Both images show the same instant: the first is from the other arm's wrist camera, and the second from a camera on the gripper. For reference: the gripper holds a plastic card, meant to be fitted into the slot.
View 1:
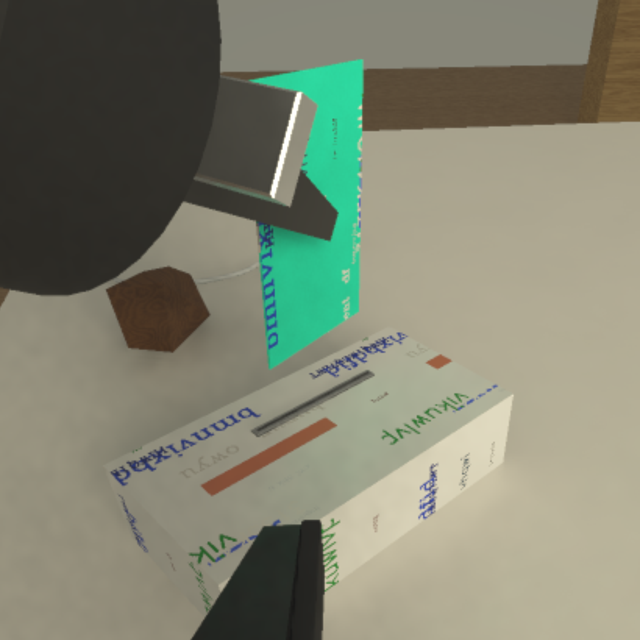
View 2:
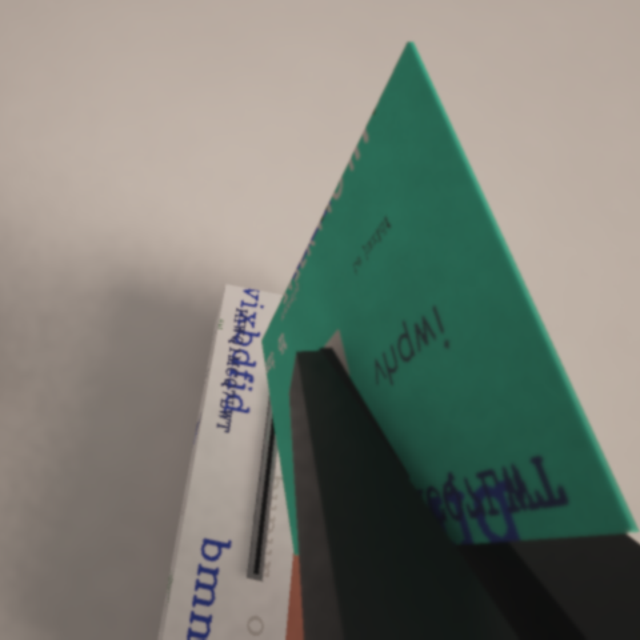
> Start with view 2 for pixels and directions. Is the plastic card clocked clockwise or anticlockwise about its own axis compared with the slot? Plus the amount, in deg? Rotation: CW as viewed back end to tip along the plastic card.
15° anticlockwise
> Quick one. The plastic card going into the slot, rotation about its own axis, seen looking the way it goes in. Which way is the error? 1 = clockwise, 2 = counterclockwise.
2
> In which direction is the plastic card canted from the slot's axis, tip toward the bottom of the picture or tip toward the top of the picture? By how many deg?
3° down
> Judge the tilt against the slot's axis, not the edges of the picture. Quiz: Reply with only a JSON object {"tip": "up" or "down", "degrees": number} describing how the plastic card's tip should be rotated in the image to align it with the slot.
{"tip": "up", "degrees": 3}
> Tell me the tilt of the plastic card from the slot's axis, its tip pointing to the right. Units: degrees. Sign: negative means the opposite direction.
-1
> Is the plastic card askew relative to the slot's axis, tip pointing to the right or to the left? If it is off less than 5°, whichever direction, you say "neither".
neither
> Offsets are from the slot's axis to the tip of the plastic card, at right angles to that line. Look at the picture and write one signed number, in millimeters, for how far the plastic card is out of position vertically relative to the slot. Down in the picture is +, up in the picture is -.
-6 mm
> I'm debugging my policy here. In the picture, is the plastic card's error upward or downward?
Upward
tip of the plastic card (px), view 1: x=317, y=338
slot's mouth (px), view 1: x=316, y=399
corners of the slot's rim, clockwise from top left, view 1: x=257, y=428, x=365, y=372, x=368, y=373, x=260, y=430
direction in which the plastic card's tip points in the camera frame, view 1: [-0.06, 0.76, 0.64]
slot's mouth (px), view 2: x=268, y=471
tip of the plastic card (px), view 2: x=277, y=437
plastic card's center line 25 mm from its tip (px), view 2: x=305, y=408
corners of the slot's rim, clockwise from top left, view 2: x=275, y=385, x=280, y=386, x=259, y=571, x=253, y=570
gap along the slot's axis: 23 mm
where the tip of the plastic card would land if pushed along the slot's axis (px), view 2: x=259, y=451
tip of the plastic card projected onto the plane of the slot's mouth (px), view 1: x=321, y=390
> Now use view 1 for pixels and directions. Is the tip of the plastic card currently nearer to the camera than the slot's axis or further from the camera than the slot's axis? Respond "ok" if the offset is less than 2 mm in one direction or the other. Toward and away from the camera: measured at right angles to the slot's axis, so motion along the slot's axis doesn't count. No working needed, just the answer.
further
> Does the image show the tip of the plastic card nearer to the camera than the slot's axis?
no
